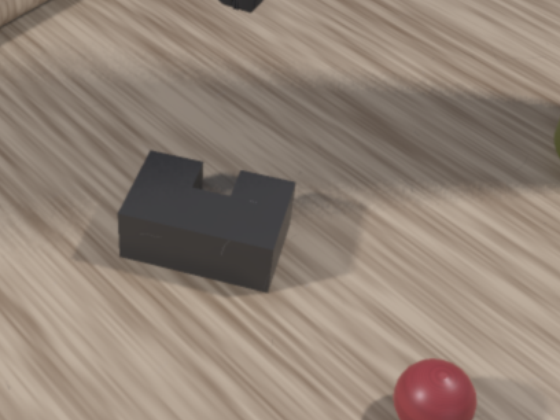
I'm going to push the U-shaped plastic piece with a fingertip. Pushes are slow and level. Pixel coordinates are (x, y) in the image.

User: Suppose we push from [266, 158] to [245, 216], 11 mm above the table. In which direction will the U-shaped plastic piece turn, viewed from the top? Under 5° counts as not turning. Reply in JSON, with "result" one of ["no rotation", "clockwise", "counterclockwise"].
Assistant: {"result": "clockwise"}
